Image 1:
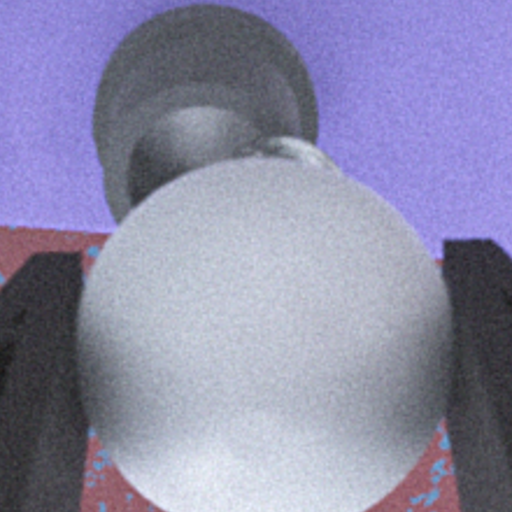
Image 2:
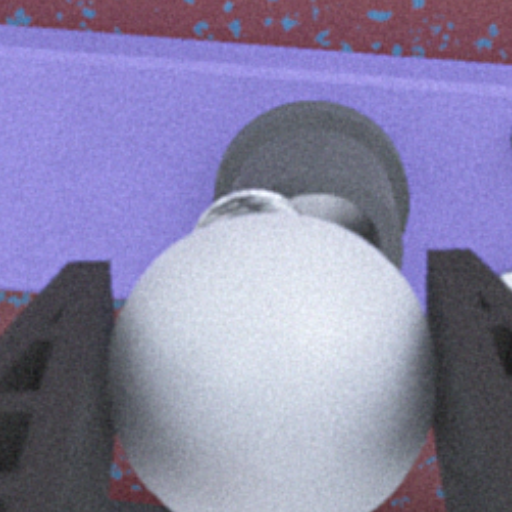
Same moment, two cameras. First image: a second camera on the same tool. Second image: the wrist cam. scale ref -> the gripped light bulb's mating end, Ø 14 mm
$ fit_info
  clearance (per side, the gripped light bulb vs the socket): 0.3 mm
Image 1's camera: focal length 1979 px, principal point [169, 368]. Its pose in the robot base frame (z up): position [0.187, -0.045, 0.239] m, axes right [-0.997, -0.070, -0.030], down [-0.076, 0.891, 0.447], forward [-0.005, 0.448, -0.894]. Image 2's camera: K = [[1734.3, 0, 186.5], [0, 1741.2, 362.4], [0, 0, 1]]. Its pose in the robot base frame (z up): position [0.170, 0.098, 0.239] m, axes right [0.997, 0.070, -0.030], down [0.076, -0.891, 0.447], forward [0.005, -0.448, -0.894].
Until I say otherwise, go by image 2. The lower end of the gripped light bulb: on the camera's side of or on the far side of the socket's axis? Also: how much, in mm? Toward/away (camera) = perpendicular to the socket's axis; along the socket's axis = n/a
Camera's side, 2.1 mm

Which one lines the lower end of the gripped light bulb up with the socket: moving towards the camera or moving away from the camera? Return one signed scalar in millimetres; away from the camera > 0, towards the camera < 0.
+2.1

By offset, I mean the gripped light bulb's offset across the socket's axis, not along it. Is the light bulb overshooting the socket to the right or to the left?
left
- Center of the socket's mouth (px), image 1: [203, 179]
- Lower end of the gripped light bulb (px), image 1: [277, 201]
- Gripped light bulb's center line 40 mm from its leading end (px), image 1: [260, 393]
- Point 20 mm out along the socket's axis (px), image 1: [199, 263]
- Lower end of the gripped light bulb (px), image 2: [251, 246]
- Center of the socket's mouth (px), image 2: [316, 256]
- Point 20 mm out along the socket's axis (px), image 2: [323, 334]
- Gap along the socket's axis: 1.2 mm
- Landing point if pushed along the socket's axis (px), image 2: [251, 241]
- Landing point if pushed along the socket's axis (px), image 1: [277, 196]

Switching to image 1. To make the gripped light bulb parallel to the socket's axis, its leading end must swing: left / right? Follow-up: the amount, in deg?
Left, 3°

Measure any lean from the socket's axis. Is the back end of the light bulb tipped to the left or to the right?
left
